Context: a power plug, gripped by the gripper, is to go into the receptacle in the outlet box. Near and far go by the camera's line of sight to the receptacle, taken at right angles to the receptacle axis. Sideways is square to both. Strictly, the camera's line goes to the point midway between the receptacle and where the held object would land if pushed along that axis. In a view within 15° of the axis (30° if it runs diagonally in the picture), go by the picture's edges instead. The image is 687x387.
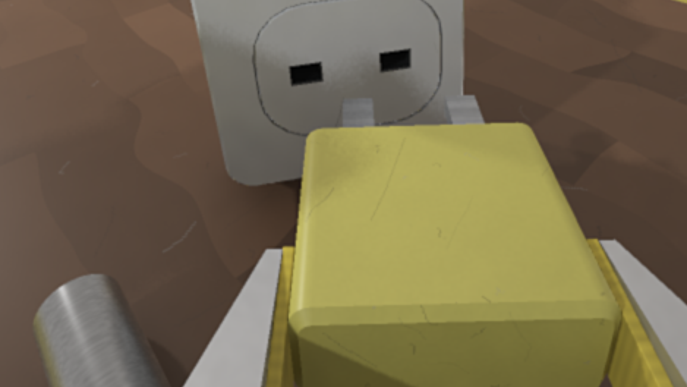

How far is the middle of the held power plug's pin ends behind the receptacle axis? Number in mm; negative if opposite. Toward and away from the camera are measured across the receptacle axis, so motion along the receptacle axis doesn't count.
3.8
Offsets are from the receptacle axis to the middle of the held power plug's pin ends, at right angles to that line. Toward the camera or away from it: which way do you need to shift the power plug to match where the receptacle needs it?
Toward
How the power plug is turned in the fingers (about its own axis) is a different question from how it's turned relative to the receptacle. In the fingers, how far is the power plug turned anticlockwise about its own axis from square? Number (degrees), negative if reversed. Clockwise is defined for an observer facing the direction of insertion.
0
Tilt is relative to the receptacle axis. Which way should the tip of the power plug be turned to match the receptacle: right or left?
Left
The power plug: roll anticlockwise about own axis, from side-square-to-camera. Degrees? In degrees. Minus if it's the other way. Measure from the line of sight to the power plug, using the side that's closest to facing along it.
-9
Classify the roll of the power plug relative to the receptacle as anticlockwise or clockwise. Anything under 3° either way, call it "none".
none
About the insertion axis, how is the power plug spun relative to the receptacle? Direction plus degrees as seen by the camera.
CW 2°
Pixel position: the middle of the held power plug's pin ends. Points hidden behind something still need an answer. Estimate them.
[408, 103]
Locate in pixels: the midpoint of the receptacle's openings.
[351, 67]
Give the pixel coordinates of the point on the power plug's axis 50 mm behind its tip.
[445, 311]
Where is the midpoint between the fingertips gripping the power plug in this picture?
[438, 270]
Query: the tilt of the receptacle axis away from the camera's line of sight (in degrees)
31°
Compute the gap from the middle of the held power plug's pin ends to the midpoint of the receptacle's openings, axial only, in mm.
16.8 mm
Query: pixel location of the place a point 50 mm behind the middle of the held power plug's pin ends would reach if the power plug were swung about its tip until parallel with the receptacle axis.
[504, 303]
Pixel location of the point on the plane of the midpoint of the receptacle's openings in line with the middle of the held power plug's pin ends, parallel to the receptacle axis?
[390, 65]
